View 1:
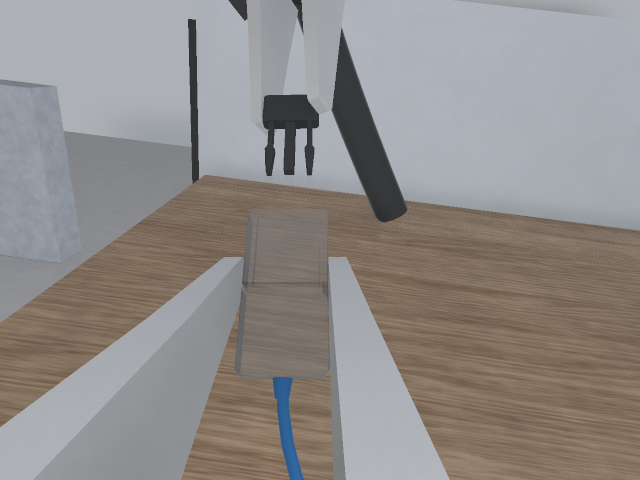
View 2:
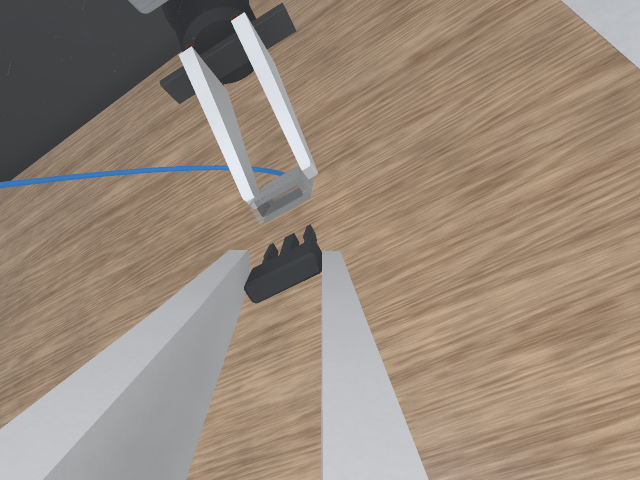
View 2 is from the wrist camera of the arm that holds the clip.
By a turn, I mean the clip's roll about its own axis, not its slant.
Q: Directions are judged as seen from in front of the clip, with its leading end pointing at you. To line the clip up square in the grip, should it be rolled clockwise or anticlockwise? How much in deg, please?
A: 28.1° anticlockwise
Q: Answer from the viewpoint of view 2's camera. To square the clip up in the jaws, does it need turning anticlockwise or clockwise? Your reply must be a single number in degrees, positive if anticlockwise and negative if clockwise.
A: -28.1
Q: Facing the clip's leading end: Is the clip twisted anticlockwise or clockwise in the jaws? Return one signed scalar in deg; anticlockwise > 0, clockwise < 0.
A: -28.1
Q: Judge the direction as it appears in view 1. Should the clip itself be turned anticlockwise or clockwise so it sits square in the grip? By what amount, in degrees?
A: 28.1° anticlockwise
